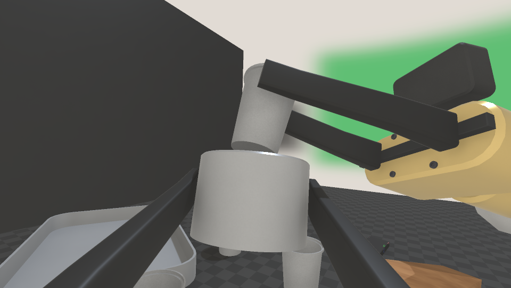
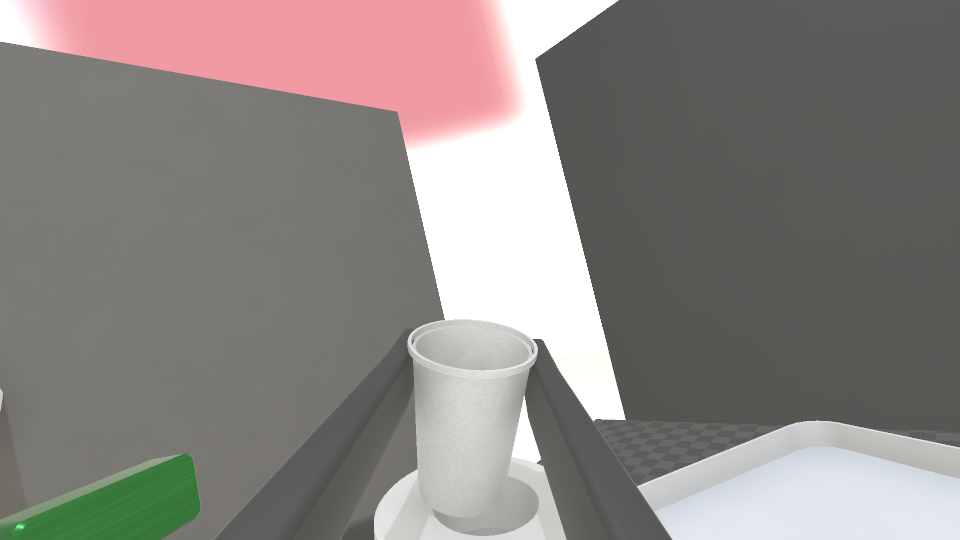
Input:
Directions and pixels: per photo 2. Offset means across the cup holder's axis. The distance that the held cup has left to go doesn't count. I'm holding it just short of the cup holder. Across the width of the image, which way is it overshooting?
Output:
To the left.
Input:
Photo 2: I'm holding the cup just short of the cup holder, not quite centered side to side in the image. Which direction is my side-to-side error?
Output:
Leftward.
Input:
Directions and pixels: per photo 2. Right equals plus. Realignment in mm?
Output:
8 mm
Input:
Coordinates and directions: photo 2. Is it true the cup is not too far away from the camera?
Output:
No
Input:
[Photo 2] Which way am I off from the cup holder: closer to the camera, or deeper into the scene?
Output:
Deeper into the scene.
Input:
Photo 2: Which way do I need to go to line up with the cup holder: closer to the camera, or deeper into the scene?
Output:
Closer to the camera.
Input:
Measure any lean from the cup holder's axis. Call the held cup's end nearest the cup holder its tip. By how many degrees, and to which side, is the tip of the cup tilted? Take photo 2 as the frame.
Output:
6° to the left
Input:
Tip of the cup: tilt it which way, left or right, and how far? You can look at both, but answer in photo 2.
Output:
6° to the right
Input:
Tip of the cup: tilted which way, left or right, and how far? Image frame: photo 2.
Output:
6° to the left
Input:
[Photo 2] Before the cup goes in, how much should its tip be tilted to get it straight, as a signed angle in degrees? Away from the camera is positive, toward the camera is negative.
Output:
-11°
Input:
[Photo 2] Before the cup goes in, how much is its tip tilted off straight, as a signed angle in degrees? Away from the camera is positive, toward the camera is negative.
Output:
+11°
